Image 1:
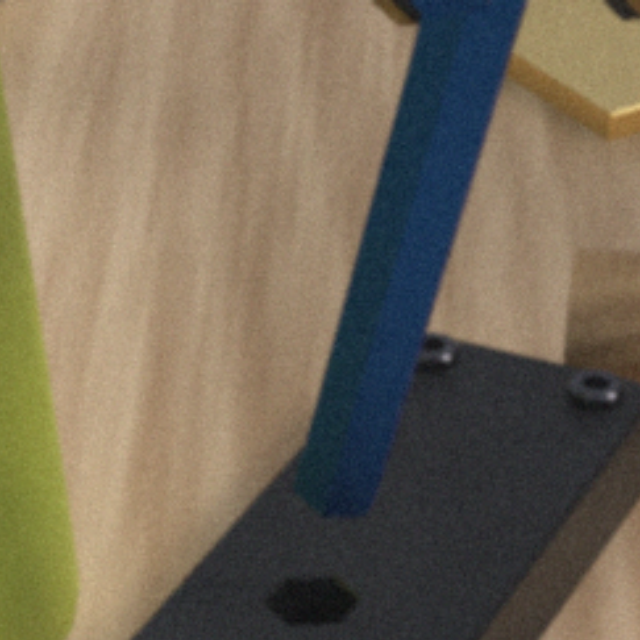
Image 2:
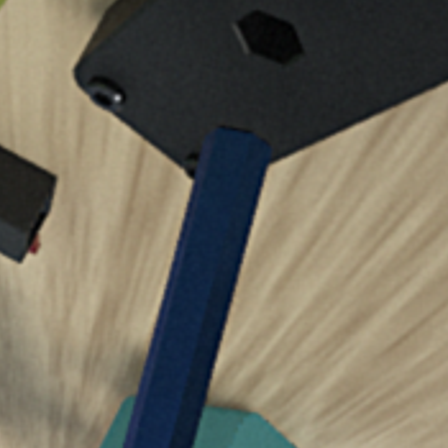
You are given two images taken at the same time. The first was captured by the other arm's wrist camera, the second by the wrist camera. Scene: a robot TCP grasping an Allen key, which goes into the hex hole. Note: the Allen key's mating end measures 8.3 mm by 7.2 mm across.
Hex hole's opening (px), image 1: (311, 599)
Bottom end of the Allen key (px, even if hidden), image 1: (334, 491)
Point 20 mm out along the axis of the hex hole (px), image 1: (312, 418)
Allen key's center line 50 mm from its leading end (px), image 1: (461, 56)
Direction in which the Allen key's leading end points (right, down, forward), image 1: [-0.13, 0.61, 0.78]
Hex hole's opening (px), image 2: (268, 39)
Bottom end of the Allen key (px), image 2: (240, 138)
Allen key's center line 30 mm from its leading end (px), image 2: (174, 385)
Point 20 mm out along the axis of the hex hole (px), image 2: (199, 176)
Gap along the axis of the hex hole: 12.7 mm
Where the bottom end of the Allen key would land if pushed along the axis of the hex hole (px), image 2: (282, 52)
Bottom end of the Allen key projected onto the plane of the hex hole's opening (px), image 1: (333, 605)
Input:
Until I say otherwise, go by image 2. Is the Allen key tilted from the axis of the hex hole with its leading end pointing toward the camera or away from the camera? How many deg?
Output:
Toward, 12°
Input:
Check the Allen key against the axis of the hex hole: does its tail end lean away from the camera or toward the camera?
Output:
Away
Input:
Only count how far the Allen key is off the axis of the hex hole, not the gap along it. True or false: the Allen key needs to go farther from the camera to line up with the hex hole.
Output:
False
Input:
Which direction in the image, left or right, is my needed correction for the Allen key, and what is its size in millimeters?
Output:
Left, 2.2 mm
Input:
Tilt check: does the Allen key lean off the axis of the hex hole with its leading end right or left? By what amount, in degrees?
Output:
Left, 12°
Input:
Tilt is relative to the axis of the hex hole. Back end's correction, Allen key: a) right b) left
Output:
b
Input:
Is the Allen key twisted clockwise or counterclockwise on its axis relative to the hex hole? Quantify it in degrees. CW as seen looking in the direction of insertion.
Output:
Counterclockwise, 9°
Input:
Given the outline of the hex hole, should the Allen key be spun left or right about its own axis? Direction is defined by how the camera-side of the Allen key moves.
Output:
Right
